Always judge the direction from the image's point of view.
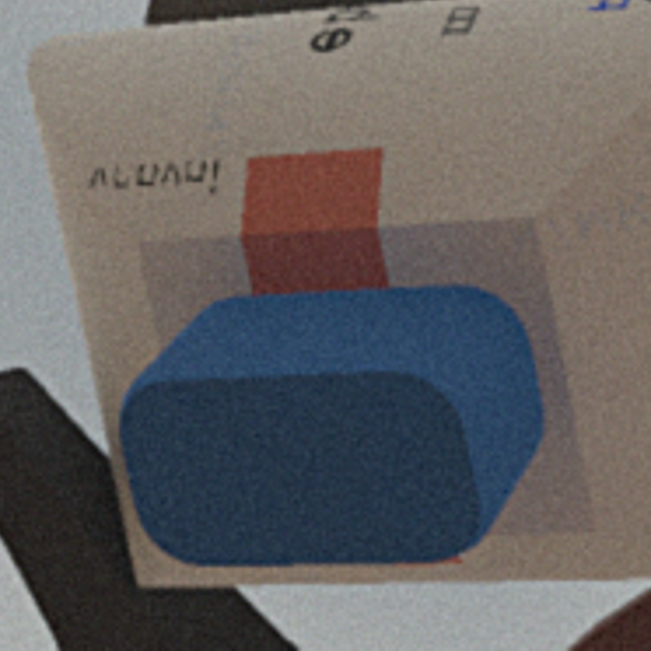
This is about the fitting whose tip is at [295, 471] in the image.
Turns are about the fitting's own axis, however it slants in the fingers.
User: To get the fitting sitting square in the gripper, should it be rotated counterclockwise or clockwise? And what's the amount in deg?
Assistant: 8° counterclockwise
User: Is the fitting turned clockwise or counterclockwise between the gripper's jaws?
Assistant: clockwise
